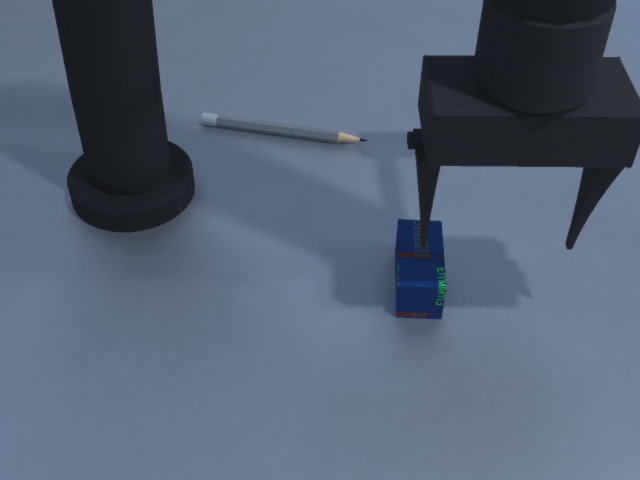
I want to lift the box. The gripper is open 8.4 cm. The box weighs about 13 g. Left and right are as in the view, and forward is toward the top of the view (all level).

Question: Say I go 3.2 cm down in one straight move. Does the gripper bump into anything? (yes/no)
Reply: yes
